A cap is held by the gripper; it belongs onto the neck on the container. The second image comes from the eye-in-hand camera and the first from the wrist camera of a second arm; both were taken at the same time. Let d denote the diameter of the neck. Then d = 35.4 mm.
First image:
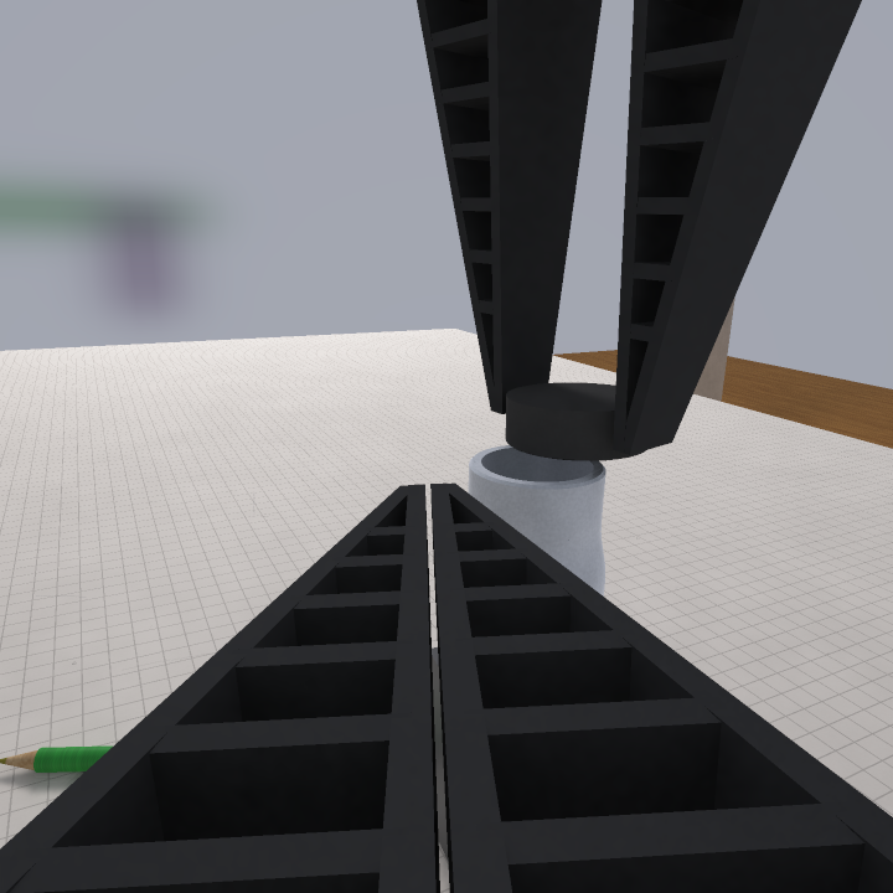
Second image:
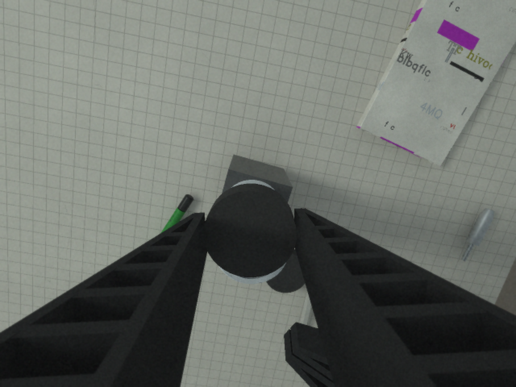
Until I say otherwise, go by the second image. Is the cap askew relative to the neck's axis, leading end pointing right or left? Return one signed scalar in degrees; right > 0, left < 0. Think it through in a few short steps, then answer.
Leading end at (251, 224)
10 mm back along its center line: (250, 233)
If it were straight, that would be at (251, 233)
The difference has a component of 0.8 px left
At about 2.38 px/mm, that's 0.8 / 2.38 = 0.3 mm
Its back end leans asin(0.3 / 10) = 2° that way, so its leading end points right
Answer: 2
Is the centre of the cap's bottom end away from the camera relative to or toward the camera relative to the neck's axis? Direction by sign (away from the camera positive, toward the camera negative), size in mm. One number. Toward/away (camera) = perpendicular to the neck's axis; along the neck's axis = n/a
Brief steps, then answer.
The second image: leading end at (251, 224), neck at (251, 251)
The first image: leading end at (576, 440), neck at (536, 463)
Let g be the gap along the axis, d the offset away from the second image's camera, and s the offset to the right in the second image
s ≈ -0.3 mm
In the second image it looks -12.0 mm out along the axis: 0.44 g + 0.9 d = -12.0
In the first image it looks 6.6 mm out along the axis: 0.95 g - 0.22 d - 0.22 s = 6.6
Solving: g = 3.4 mm, d = -15.0 mm
Answer: -15.0
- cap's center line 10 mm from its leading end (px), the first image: (578, 404)
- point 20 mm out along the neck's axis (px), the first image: (541, 387)
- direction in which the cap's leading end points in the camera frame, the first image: [0.01, 0.96, 0.27]
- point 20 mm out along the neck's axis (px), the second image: (251, 273)
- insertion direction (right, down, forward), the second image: [-0.02, -0.27, 0.96]
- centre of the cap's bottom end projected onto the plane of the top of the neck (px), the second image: (251, 222)
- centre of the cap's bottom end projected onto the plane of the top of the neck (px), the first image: (576, 453)
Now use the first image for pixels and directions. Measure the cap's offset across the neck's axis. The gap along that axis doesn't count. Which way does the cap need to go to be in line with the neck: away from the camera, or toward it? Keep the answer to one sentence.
It needs to go toward the camera.
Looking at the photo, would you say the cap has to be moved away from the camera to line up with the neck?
No
